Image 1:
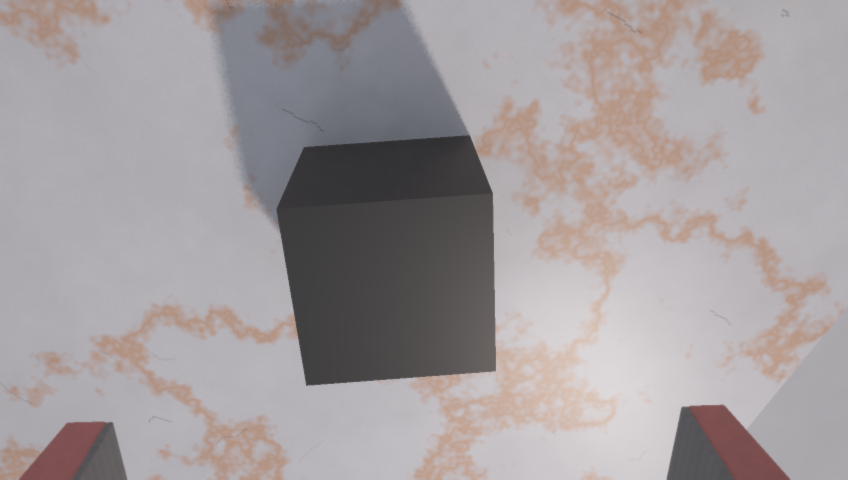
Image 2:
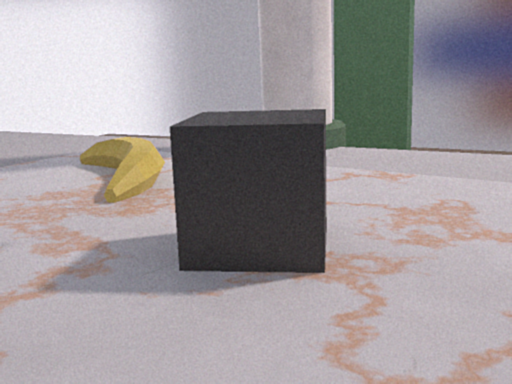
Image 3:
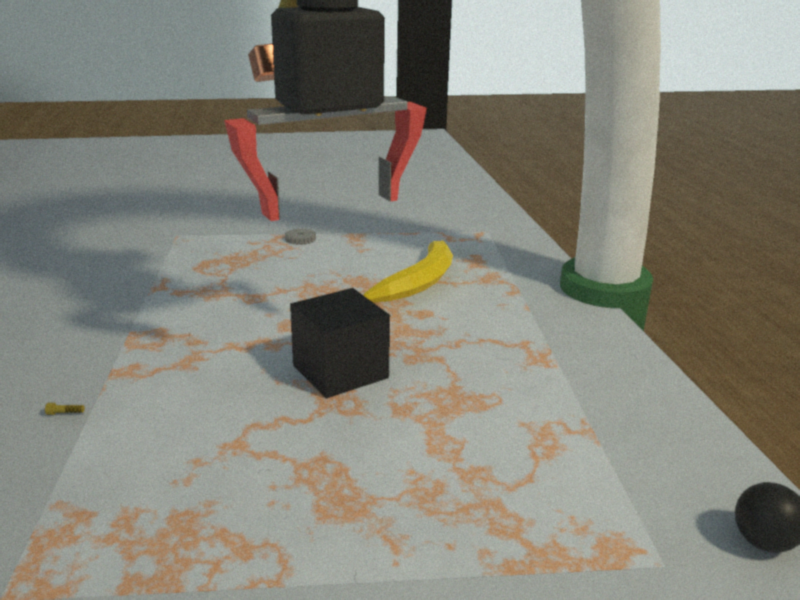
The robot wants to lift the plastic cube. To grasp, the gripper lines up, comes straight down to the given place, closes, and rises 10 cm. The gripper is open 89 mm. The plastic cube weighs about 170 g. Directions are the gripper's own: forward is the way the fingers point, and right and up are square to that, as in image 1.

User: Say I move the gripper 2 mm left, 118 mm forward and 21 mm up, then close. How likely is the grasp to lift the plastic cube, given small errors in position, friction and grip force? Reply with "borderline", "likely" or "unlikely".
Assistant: borderline
